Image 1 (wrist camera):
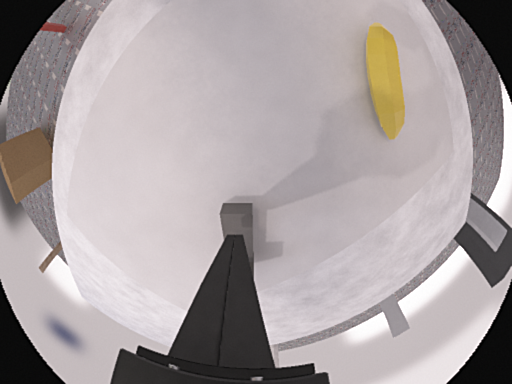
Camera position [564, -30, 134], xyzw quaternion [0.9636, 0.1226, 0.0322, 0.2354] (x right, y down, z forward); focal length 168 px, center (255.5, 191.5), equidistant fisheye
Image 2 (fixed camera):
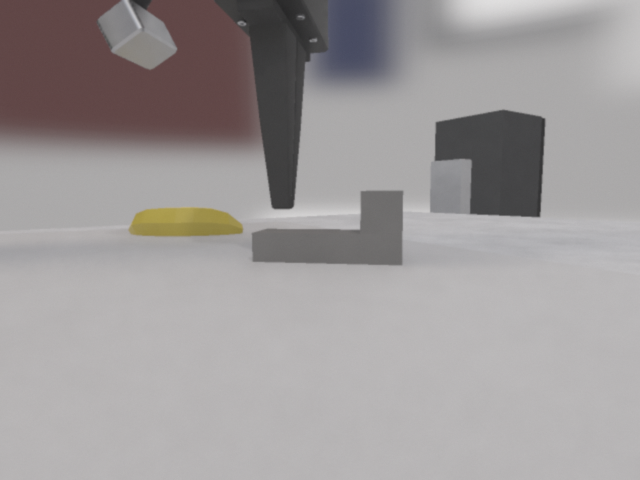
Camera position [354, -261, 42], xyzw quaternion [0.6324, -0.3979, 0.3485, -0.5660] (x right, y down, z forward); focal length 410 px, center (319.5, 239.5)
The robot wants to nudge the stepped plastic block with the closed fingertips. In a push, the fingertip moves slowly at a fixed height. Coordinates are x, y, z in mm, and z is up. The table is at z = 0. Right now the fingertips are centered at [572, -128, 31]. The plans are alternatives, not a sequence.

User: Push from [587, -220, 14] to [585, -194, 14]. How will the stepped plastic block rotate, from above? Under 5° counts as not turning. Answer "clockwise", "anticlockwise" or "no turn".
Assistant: no turn

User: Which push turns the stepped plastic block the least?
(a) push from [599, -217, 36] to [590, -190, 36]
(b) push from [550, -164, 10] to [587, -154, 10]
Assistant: (a)

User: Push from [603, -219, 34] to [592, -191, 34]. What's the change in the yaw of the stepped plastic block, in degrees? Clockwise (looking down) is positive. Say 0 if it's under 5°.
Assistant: 0

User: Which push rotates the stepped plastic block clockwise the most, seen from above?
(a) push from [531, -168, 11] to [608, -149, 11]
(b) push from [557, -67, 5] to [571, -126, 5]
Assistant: (a)

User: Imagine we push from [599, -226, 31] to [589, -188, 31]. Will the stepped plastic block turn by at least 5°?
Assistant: No.

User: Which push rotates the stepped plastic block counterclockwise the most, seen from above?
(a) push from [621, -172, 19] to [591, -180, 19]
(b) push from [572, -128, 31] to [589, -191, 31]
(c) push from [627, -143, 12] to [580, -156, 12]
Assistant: (c)
